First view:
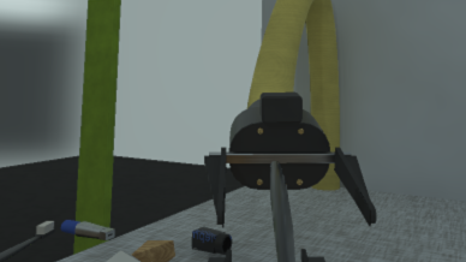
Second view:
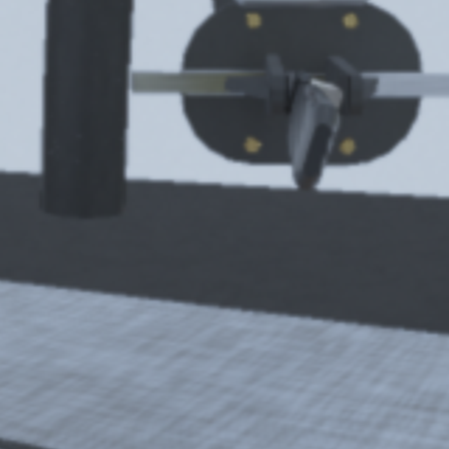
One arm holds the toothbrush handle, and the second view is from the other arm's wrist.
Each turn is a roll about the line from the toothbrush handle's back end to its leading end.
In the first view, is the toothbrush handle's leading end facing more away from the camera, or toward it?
Away

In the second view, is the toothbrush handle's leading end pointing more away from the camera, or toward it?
Toward

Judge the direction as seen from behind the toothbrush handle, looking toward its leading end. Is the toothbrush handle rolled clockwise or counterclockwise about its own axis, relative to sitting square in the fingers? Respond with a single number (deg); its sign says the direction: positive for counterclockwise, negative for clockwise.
16
